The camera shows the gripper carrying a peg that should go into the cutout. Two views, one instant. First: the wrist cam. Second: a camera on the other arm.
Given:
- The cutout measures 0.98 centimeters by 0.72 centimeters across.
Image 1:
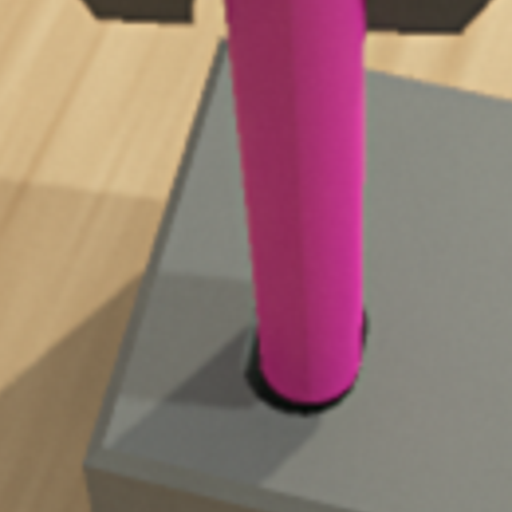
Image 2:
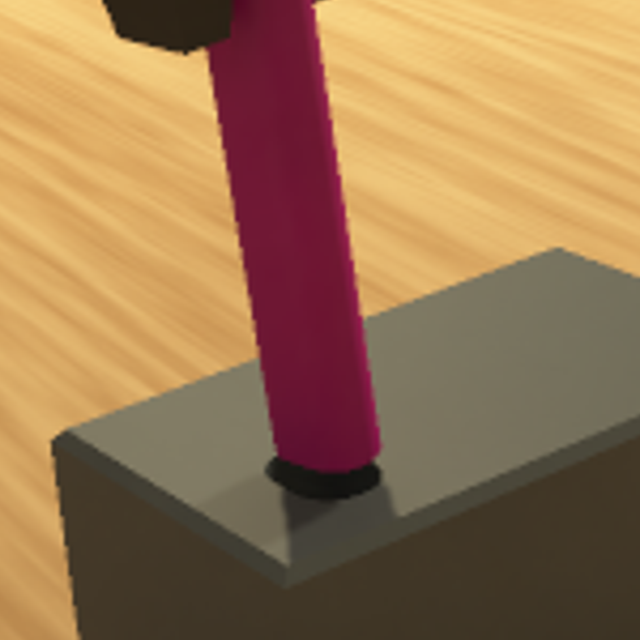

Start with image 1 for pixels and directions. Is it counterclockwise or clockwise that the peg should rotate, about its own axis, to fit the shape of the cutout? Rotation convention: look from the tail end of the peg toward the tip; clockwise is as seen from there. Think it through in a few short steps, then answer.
Across its tip, its midline runs from (261, 334) to (361, 336)
Matched to the cutout, that would run from (263, 325) to (359, 345)
So it's rolled about 12° counterclockwise
Final answer: clockwise
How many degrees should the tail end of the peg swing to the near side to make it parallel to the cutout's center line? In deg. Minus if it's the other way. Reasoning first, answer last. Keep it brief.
If it were straight, the peg would be seen about 25° from end-on
It's seen about 25° from end-on
Its tail end leans 25 - 25 = 0°
Final answer: 0
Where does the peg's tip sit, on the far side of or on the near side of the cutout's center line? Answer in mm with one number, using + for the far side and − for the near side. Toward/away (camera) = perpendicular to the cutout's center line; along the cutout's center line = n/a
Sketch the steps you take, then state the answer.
Image 1: tip at (311, 335), cutout at (305, 342)
Image 2: tip at (328, 447), cutout at (323, 471)
Let g be the gap along the axis, d the offset away from image 1's camera, and s the offset to the right in image 1
s ≈ 0.3 mm
In image 1 it looks 0.4 mm out along the axis: 0.41 g + 0.91 d = 0.4
In image 2 it looks 1.8 mm out along the axis: 0.89 g + 0.34 d + 0.29 s = 1.8
Solving: g = 2.1 mm, d = -0.5 mm
Final answer: -0.5
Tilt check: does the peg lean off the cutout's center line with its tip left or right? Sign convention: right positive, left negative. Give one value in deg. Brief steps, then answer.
Tip at (311, 335)
30 mm back along its center line: (298, 49)
If it were straight, that would be at (344, 57)
The difference has a component of 47.2 px left
At about 22.09 px/mm, that's 47.2 / 22.09 = 2.1 mm
Its tail end leans asin(2.1 / 30) = 4° that way, so its tip points right
Final answer: 4
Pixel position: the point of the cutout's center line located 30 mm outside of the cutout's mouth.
(336, 73)
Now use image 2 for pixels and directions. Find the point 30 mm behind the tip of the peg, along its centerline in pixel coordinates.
(266, 68)
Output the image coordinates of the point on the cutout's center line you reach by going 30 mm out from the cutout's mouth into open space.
(286, 87)
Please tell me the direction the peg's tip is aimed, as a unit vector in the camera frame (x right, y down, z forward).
[0.17, 0.90, 0.40]
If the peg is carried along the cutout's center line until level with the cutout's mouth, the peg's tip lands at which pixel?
(330, 472)
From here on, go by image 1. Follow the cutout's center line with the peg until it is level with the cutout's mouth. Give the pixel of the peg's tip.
(309, 349)
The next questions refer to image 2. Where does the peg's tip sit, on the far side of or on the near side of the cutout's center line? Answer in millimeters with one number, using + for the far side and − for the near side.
-0.1
